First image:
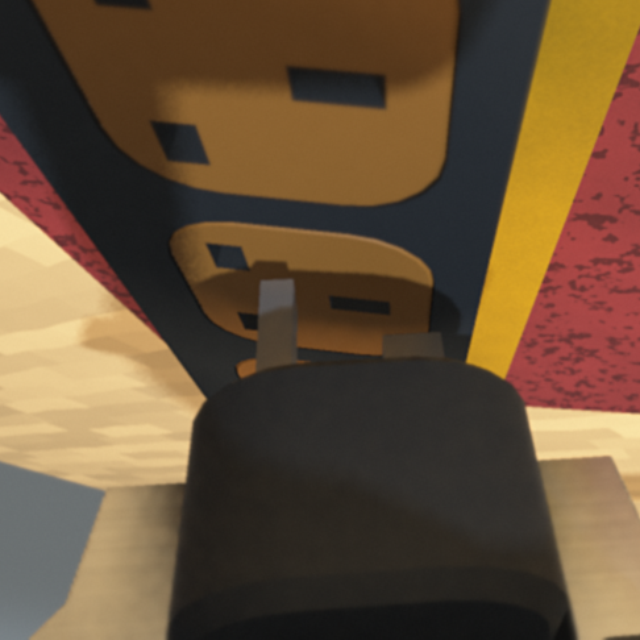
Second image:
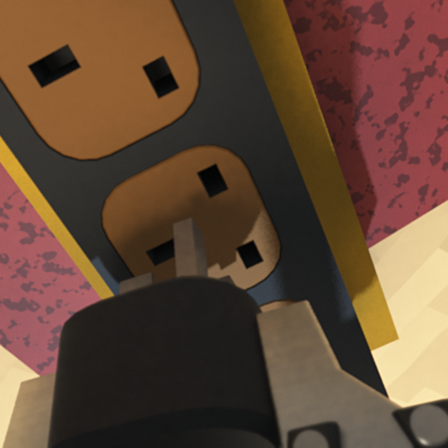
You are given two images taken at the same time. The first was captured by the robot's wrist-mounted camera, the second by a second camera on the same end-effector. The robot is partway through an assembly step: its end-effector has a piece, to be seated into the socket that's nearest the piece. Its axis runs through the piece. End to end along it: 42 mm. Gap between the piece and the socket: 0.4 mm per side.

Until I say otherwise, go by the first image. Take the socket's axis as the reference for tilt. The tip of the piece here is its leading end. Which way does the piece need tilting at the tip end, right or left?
Right

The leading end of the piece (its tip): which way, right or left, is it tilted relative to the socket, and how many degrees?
Left, 8°

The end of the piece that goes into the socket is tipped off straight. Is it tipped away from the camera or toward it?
away

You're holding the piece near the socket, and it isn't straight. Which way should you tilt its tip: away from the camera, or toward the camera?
toward

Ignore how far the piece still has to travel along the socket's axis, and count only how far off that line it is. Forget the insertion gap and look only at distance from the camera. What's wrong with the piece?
Too close to the camera.

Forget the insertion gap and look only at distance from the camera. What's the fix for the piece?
Move it away from the camera.

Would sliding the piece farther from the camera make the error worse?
No

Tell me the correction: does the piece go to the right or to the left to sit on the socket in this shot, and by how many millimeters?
To the left, 7.8 millimeters

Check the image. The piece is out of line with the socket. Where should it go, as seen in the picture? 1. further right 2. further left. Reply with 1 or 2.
2
